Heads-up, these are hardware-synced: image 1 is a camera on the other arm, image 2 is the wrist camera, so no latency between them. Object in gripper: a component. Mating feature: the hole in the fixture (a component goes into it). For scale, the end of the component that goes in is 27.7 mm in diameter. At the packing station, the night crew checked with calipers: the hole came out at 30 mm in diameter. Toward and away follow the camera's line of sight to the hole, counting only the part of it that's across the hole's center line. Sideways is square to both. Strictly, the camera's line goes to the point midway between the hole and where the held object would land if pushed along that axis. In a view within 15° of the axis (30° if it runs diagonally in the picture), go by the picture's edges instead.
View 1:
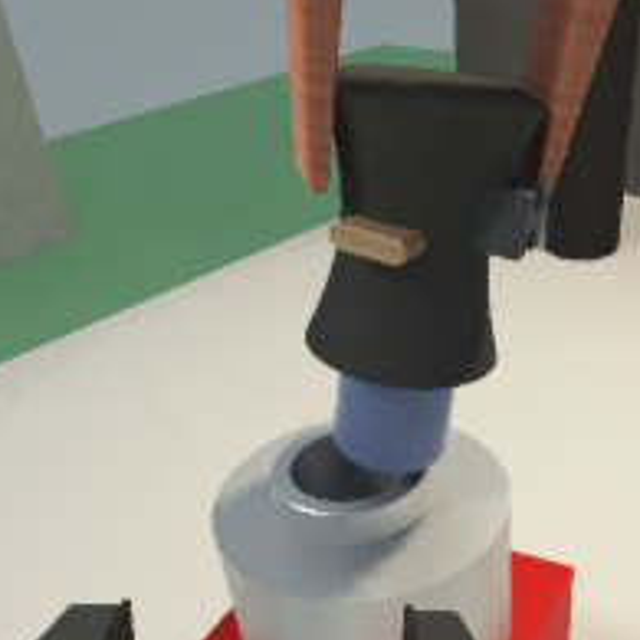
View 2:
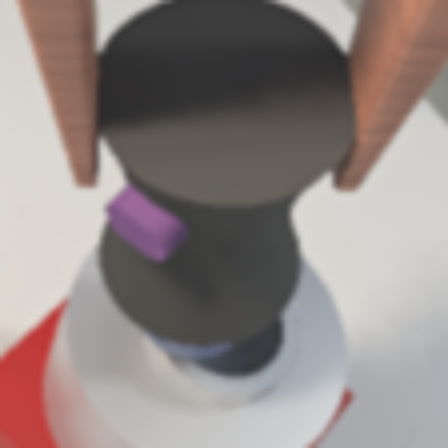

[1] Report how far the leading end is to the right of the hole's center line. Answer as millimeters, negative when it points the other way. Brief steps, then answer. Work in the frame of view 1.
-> Leading end at (389, 443), hole at (349, 464)
Gap along the axis ≈ 4.4 mm
Pushed straight in, it lands at (390, 457)
Its miss has a component of 41.8 px to the right
Scale that way ≈ 4.01 px/mm
Offset = 41.8 / 4.01 = 10.4 mm
Final answer: 10.4

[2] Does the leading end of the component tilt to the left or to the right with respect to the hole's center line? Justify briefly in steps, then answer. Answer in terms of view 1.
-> Leading end at (389, 443)
50 mm back along its center line: (414, 245)
If it were straight, that would be at (369, 248)
The difference has a component of 45.1 px to the right
At about 4.7 px/mm, that's 45.1 / 4.7 = 9.6 mm
Its back end leans asin(9.6 / 50) = 11° that way, so its leading end points to the left
Final answer: Left
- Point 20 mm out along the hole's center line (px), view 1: (339, 395)
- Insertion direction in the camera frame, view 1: [0.07, 0.79, 0.61]
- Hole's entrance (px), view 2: (227, 322)
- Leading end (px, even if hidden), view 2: (191, 307)
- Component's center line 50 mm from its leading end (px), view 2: (208, 195)
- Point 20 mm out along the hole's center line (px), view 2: (253, 286)
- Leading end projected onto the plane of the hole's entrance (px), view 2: (187, 315)
